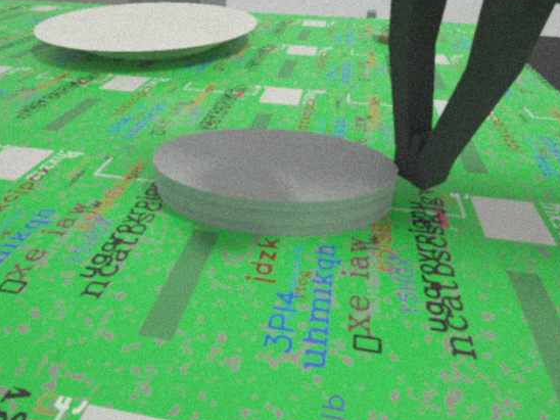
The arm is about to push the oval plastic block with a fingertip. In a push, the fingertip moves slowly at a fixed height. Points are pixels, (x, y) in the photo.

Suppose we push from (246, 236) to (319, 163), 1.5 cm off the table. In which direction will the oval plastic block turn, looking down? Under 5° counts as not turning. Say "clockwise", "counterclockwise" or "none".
counterclockwise
